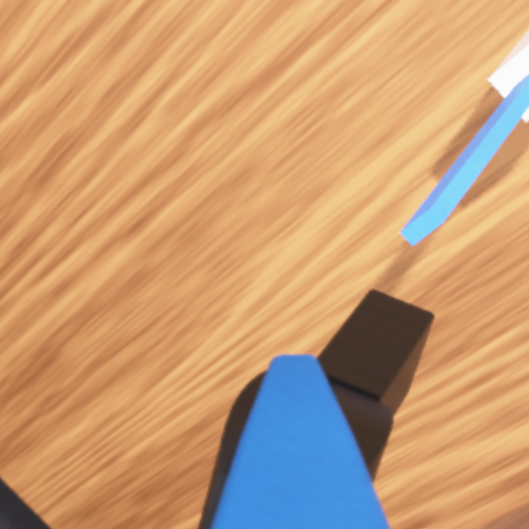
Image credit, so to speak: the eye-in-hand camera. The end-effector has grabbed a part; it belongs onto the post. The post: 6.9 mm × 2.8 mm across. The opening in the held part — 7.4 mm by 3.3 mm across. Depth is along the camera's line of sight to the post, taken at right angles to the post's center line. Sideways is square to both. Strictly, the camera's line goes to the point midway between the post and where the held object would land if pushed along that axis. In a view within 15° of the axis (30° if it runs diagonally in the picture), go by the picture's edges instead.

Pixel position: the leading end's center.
(389, 341)

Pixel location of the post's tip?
(421, 227)

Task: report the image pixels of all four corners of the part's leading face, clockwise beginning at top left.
(370, 286), (436, 313), (407, 395), (344, 369)

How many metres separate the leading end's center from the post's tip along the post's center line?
0.0206 m

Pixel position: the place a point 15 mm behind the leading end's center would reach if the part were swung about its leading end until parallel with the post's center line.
(346, 403)

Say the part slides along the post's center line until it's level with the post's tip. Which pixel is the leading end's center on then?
(441, 268)

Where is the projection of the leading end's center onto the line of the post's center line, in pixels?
(367, 298)

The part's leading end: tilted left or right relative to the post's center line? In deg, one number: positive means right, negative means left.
0

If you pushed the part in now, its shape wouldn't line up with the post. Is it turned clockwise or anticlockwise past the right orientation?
It's turned anticlockwise past it.

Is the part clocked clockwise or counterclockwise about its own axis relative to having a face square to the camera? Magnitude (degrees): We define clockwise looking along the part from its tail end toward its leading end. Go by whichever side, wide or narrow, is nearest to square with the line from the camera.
counterclockwise, 14°

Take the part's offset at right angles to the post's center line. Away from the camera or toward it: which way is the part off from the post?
away

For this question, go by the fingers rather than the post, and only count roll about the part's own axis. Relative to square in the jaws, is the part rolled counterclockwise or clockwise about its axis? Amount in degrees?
clockwise, 15°

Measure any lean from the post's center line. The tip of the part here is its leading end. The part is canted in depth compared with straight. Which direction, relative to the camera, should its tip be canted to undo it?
Toward the camera

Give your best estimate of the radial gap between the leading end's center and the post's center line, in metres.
0.0072 m
